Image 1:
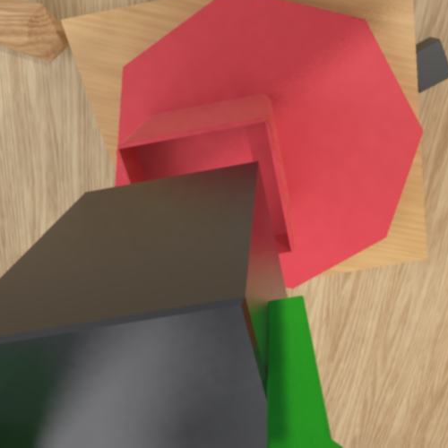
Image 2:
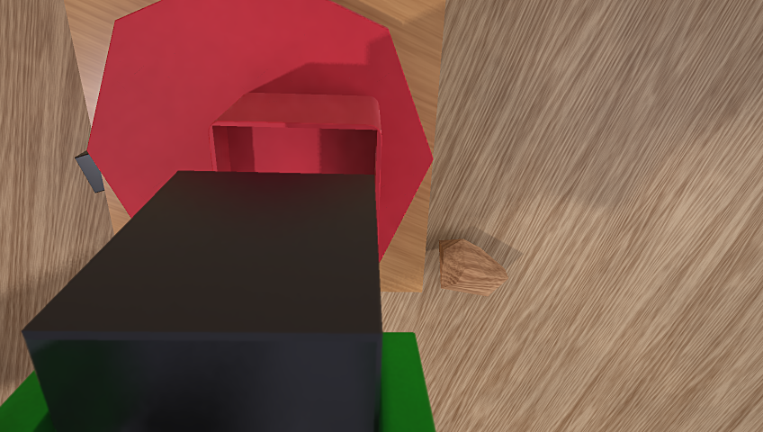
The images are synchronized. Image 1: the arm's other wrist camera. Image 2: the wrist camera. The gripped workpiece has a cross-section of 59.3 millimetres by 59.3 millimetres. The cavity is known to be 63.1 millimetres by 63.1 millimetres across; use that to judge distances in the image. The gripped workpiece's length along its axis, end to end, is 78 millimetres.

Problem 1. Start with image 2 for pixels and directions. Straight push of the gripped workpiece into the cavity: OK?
Yes. It's lined up and straight, so push it straight in.

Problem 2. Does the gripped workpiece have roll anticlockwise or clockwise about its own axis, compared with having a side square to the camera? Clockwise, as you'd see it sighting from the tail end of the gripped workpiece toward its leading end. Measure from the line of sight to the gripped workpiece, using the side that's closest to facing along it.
Anticlockwise

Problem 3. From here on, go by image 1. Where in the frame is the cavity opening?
(209, 203)

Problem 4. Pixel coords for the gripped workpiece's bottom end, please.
(194, 251)

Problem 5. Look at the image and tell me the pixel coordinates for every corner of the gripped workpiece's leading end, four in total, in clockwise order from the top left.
(90, 193), (256, 163), (286, 303), (142, 326)

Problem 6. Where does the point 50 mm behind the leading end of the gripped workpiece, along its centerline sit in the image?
(164, 346)

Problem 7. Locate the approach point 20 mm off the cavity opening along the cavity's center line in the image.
(203, 222)

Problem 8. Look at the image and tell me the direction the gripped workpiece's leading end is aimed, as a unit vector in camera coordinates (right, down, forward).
[-0.02, -0.42, 0.91]

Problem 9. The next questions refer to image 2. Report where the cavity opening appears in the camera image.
(298, 203)

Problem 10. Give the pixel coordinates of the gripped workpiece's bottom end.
(282, 255)

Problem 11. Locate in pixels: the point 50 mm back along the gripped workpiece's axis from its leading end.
(251, 359)

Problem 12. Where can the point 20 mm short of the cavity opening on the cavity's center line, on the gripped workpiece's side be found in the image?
(291, 224)

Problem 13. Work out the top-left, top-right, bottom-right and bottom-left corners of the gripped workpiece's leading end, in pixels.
(182, 172), (371, 176), (367, 326), (204, 325)

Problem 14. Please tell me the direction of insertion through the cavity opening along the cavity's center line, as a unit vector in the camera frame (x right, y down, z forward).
[-0.02, -0.42, 0.91]

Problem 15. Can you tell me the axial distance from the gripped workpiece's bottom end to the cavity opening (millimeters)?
43.6 mm

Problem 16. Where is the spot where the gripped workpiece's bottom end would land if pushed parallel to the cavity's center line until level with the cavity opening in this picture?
(298, 203)

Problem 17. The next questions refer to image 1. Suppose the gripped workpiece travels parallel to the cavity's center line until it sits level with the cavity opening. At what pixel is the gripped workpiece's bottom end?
(209, 203)

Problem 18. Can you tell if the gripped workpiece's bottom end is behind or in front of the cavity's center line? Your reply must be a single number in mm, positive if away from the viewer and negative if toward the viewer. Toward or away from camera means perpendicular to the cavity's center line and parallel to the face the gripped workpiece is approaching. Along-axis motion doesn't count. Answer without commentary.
0.1
